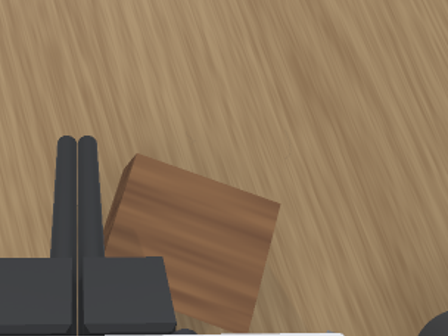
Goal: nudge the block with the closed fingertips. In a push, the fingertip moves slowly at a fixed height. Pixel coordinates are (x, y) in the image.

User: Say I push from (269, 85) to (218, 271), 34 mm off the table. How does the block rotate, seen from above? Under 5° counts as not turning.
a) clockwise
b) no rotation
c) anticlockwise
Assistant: a

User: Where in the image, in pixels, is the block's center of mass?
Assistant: (174, 239)

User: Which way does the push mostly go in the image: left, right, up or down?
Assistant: down
